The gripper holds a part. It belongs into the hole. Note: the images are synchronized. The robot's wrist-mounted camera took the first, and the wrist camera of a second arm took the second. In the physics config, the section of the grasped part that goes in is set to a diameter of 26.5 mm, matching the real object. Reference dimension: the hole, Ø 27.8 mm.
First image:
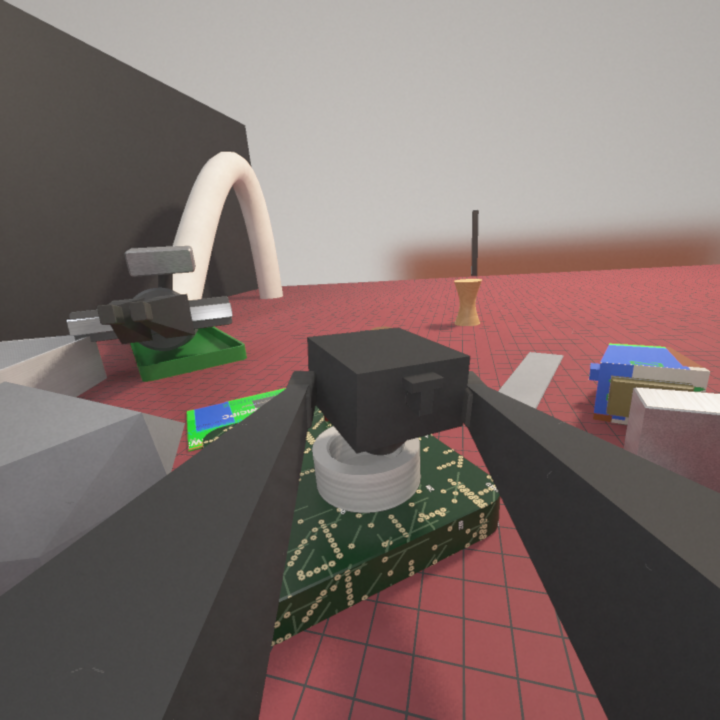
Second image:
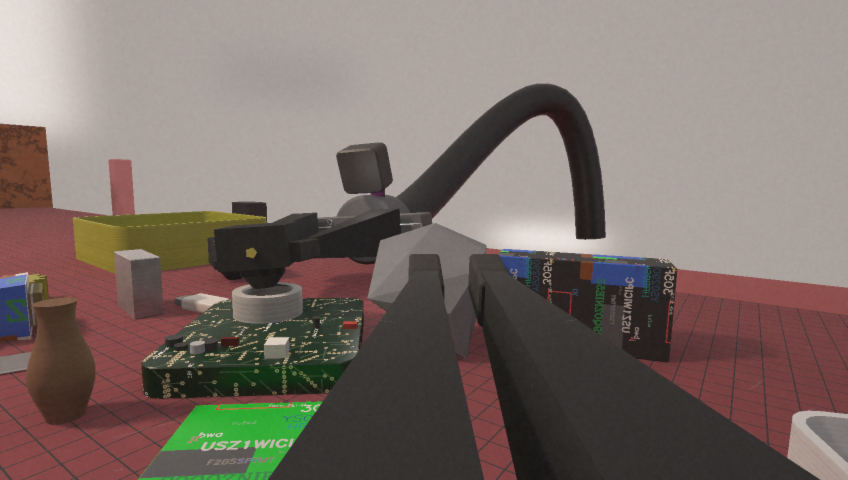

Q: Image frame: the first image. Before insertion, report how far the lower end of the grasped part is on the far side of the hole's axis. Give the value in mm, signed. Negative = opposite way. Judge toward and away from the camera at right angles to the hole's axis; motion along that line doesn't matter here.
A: -3.3

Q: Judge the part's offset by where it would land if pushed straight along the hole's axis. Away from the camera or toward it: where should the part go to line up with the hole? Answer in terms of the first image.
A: Away from it

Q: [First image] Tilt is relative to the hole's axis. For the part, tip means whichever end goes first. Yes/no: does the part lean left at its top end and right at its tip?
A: no

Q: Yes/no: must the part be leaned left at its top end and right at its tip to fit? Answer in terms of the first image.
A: yes

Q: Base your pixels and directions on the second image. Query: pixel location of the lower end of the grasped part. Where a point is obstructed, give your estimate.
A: x=264, y=286

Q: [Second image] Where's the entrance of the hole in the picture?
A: x=267, y=289

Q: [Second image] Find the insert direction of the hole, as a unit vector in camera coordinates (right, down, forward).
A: [-0.01, 0.99, 0.13]

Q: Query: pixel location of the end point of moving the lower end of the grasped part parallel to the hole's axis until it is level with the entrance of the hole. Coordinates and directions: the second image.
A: x=264, y=287

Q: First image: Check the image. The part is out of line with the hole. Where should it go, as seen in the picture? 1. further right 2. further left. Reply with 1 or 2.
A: 2

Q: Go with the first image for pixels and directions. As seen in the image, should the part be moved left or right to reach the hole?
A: Left

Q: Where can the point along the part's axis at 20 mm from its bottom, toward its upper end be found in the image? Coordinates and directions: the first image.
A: x=380, y=394

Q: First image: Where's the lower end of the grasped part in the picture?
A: x=379, y=444

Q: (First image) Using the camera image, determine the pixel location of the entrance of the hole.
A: x=365, y=442

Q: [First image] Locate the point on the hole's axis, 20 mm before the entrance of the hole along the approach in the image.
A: x=361, y=393

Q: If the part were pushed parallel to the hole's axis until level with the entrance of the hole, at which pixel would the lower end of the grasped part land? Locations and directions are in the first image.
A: x=379, y=446

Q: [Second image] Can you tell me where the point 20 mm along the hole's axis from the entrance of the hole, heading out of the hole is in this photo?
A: x=266, y=257

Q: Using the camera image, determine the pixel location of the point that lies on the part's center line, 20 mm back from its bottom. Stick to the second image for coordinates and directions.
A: x=261, y=254

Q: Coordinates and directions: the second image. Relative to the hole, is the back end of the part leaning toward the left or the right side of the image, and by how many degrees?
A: Toward the left side, 3 degrees
